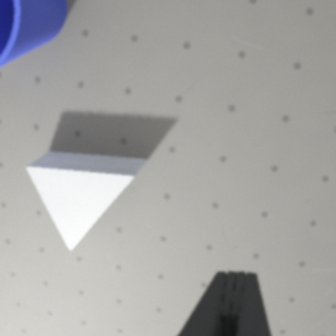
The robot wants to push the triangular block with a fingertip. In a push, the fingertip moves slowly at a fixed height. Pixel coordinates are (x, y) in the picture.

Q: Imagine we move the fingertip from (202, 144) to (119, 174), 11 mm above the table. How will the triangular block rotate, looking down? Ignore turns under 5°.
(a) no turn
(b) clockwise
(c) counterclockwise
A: a
